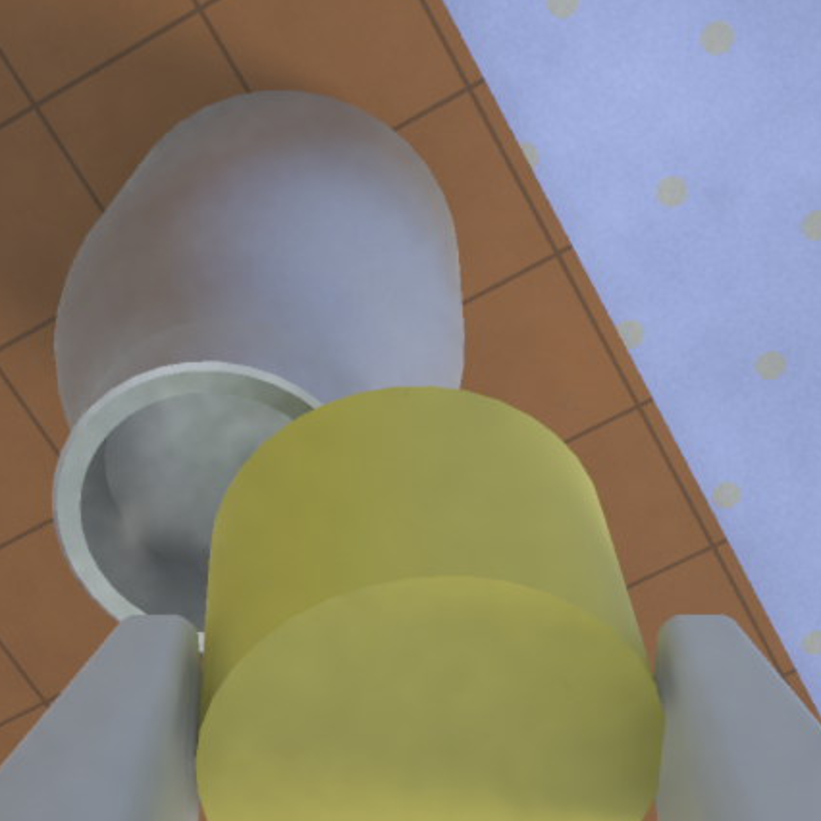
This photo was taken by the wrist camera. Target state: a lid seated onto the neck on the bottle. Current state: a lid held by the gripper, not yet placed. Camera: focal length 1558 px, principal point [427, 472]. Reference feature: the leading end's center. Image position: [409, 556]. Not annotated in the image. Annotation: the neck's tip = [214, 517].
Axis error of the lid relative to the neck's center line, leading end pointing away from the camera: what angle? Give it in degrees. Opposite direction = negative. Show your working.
Leading end at [409, 556]
20 mm back along its center line: [425, 693]
If it were straight, that would be at [407, 664]
The difference has a component of 27.2 px farther from the camera
At about 10.24 px/mm, that's 27.2 / 10.24 = 2.7 mm
Its tail end leans asin(2.7 / 20) = 8° that way, so its leading end points closer to the camera
=> -8

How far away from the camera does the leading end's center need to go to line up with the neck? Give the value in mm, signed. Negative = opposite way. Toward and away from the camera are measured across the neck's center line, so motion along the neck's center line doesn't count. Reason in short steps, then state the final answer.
Leading end at [409, 556], neck at [214, 517]
Gap along the axis ≈ 12.3 mm
Pushed straight on, it lands at [410, 502]
Its miss has a component of 44.2 px closer to the camera
Scale that way ≈ 8.75 px/mm
Offset = 44.2 / 8.75 = 5.1 mm
=> +5.1

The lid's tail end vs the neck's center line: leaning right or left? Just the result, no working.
right

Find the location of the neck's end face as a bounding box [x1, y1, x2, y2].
[57, 371, 369, 651]

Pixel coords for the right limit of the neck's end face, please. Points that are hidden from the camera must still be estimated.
[368, 540]

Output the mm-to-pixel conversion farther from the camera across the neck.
8.7

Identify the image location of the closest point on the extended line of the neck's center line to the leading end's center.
[198, 572]
